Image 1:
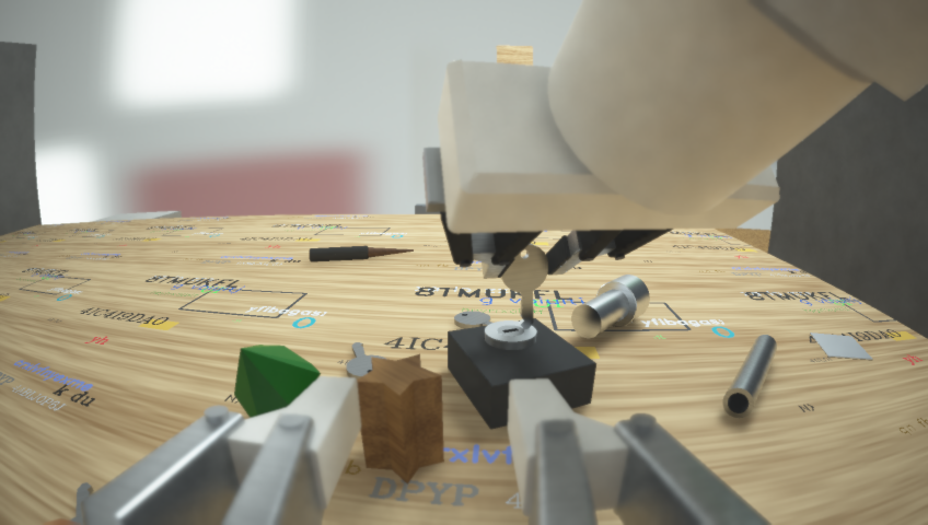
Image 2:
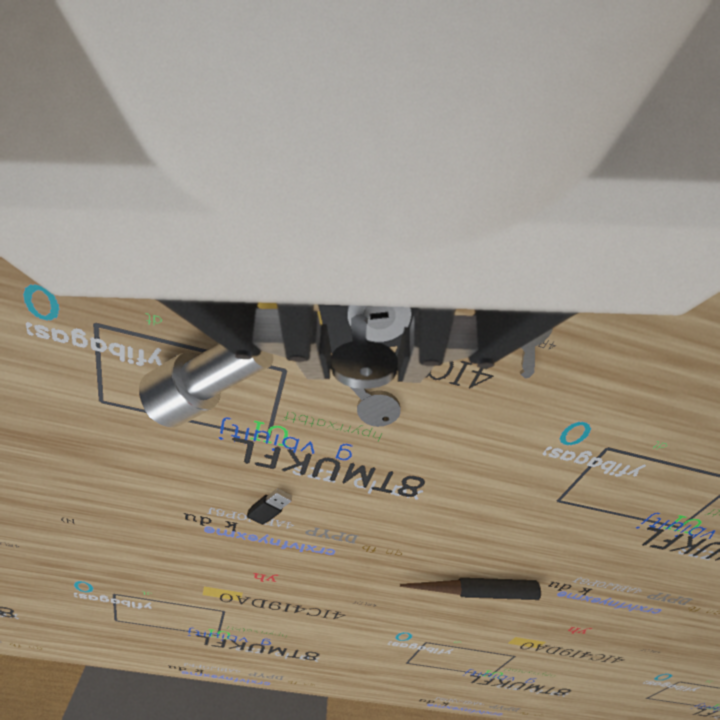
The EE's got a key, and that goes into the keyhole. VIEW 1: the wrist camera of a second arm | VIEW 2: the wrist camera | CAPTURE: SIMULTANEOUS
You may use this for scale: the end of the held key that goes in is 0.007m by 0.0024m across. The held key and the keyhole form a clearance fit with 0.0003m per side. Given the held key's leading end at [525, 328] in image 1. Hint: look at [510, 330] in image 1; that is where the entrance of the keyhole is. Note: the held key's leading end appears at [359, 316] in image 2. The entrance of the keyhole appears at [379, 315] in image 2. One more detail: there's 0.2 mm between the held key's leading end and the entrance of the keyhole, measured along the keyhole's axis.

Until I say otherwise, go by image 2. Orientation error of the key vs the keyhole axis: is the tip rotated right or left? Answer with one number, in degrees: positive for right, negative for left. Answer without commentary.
-4

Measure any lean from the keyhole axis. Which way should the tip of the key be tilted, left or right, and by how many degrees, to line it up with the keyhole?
Right, 4 degrees

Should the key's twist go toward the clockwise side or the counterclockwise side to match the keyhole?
counterclockwise

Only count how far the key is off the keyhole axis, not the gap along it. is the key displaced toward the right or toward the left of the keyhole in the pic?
toward the left

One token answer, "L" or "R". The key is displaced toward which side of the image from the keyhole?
L

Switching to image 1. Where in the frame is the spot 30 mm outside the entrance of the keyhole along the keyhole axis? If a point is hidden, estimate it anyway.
[513, 270]

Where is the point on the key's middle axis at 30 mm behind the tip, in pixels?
[524, 269]

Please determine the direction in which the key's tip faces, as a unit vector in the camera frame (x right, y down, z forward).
[0.07, 0.96, 0.28]

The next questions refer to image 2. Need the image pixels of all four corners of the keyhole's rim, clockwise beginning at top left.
[369, 313], [388, 311], [389, 317], [370, 319]

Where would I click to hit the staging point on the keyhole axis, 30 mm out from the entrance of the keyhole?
[380, 360]

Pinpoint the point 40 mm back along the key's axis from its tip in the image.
[366, 380]

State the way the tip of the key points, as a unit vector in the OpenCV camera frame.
[-0.06, -0.60, 0.80]

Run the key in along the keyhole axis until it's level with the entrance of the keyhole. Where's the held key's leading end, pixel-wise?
[359, 316]

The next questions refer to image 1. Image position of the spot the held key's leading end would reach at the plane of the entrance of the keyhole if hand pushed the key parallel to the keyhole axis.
[525, 328]
